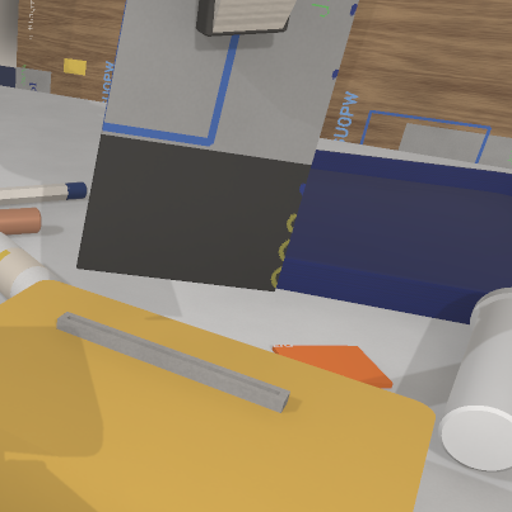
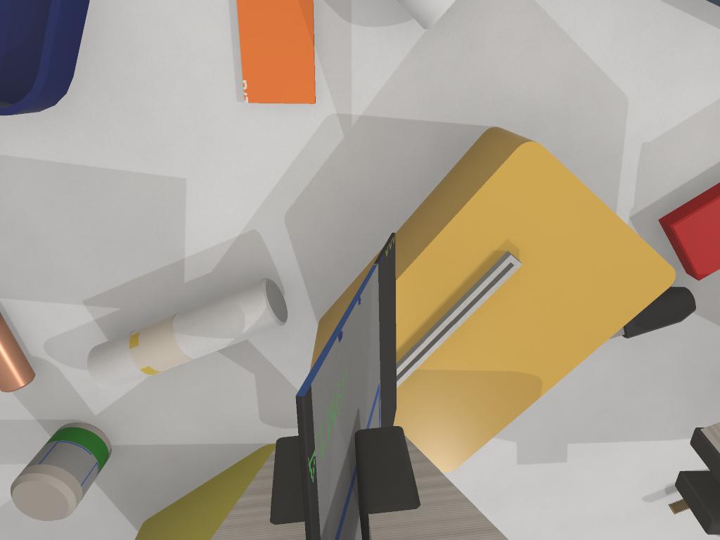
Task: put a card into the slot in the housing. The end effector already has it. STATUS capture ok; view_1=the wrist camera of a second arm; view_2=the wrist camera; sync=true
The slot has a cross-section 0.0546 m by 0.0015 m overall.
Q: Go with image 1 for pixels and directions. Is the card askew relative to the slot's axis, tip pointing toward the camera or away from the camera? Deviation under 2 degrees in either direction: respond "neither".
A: toward

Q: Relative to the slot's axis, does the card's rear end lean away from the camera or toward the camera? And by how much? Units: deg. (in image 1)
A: away, 12 degrees

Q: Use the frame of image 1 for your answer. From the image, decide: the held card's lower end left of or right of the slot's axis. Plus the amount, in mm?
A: 0 mm

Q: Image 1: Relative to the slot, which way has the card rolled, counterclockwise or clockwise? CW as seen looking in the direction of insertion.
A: counterclockwise

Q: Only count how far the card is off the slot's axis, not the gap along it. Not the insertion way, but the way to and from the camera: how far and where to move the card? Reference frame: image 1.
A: 19 mm closer to the camera

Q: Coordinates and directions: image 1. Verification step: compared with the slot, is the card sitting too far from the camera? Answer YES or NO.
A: YES

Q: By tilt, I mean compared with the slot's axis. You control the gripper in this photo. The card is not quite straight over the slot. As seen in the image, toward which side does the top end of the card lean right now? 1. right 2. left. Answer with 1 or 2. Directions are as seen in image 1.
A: 1

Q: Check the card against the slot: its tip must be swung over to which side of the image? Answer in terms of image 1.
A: Right

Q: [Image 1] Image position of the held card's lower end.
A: x=177, y=280

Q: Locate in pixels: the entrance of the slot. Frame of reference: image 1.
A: x=164, y=351

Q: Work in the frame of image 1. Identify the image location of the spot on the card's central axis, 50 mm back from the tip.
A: x=225, y=78

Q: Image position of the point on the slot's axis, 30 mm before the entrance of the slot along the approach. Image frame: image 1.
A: x=184, y=237

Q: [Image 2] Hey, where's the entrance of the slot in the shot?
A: x=449, y=326

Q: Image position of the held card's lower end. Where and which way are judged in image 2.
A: x=394, y=324

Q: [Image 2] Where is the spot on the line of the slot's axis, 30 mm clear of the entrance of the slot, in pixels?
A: x=469, y=384

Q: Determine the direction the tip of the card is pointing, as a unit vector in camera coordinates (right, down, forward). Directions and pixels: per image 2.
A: [0.18, -0.27, 0.95]

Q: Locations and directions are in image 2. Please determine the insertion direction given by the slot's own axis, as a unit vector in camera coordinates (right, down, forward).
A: [0.01, -0.39, 0.92]

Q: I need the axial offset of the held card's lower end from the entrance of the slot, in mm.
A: 11 mm

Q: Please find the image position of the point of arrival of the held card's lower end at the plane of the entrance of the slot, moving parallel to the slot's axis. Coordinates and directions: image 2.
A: x=392, y=307

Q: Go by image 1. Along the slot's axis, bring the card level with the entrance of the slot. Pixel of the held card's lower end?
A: x=171, y=315
